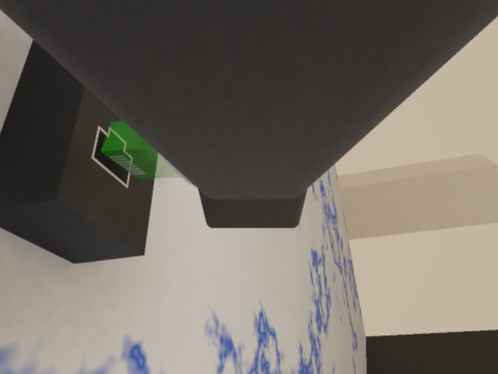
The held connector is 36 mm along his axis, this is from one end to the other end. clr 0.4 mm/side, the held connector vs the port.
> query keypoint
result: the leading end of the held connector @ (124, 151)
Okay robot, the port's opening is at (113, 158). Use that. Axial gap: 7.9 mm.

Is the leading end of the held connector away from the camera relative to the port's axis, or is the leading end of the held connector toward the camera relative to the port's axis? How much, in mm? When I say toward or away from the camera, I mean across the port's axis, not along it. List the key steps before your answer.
Tip at (124, 151), port at (113, 158)
Gap along the axis ≈ 7.9 mm
Pushed straight in, it lands at (91, 158)
Its miss has a component of 21.0 px toward the camera
Scale that way ≈ 2.71 px/mm
Offset = 21.0 / 2.71 = 7.7 mm
=> 7.7 mm toward
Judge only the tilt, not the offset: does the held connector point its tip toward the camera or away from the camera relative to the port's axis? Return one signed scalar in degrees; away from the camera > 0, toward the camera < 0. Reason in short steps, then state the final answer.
If it were straight, the held connector would be seen about 58° from end-on
It's seen about 48° from end-on
Its tail end leans 58 - 48 = 10° toward the camera, so its tip points away from the camera
=> 10
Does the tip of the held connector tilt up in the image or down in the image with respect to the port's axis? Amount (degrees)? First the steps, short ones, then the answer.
Tip at (124, 151)
10 mm back along its center line: (163, 148)
If it were straight, that would be at (167, 142)
The difference has a component of 5.1 px down in the image
At about 5.15 px/mm, that's 5.1 / 5.15 = 1.0 mm
Its tail end leans asin(1.0 / 10) = 6° that way, so its tip points up in the image
=> 6 deg up
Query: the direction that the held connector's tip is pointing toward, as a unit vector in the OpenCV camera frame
[-0.90, 0.01, 0.43]
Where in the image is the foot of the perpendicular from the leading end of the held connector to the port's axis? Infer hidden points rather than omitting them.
(143, 151)
